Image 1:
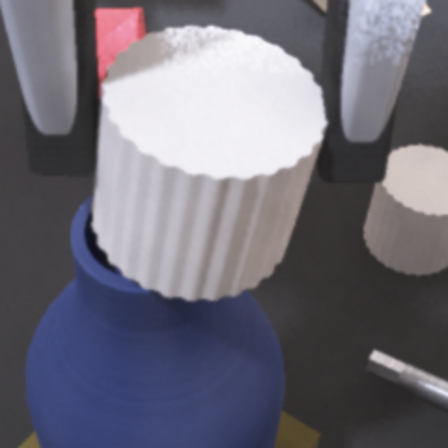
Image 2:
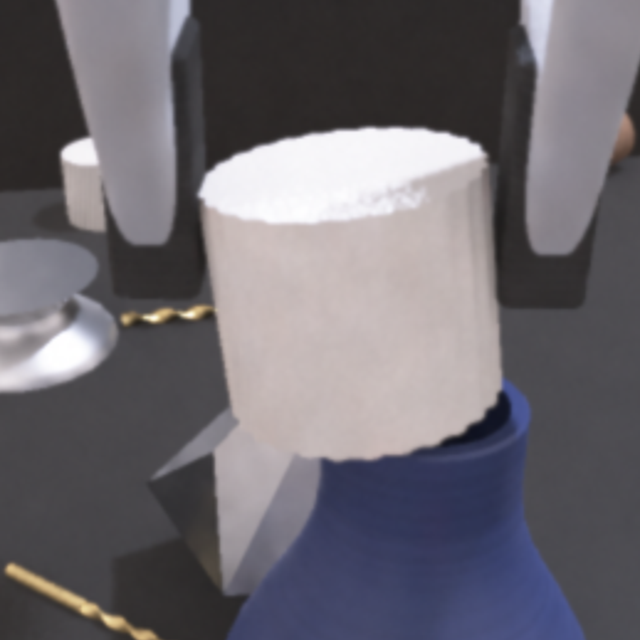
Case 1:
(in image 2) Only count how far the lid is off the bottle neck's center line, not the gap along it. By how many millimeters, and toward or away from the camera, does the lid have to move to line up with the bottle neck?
0.9 mm away from the camera.

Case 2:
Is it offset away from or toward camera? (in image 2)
Toward

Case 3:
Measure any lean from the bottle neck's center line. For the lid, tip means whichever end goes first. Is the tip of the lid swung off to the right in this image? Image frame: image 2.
Yes.

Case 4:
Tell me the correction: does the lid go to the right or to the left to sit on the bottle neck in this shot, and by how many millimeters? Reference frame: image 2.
To the right, 7.3 millimeters

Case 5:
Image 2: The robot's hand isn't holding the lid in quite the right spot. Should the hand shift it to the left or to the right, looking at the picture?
It should shift it to the right.
